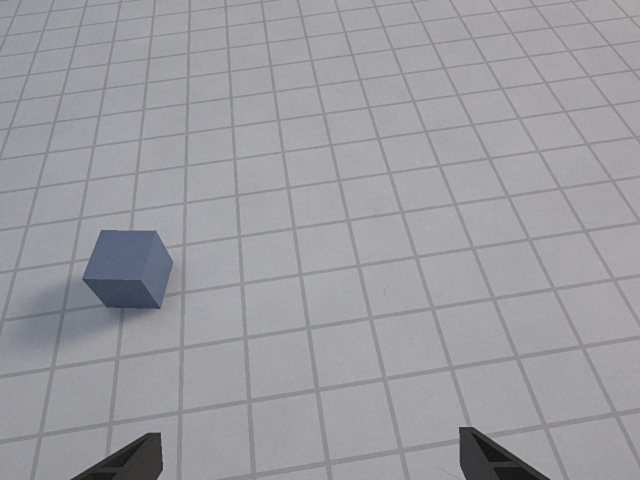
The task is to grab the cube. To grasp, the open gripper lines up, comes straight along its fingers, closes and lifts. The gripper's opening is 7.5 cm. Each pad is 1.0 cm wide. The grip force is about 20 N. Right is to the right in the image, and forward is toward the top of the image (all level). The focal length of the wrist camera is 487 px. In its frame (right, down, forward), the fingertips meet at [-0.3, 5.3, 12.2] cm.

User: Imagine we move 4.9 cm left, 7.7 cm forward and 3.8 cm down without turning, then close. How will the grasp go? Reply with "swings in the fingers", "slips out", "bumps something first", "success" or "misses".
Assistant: bumps something first

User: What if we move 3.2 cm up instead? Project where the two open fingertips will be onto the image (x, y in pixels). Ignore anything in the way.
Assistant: [110, 414] and [488, 406]

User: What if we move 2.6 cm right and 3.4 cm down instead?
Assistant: [280, 474] and [527, 471]
